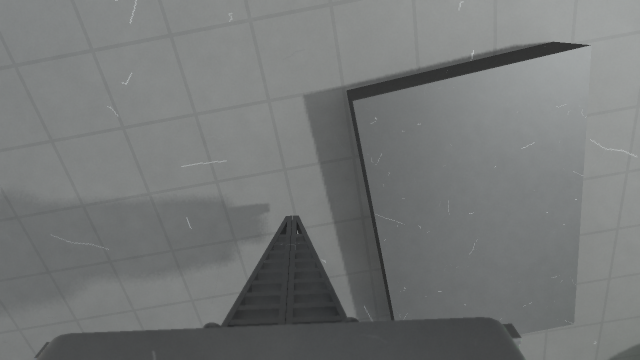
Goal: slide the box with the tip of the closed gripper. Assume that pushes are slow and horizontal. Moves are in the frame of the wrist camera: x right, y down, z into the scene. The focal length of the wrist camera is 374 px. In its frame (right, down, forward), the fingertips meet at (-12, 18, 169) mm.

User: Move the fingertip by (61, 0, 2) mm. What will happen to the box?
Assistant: It slides along with almost no turn.
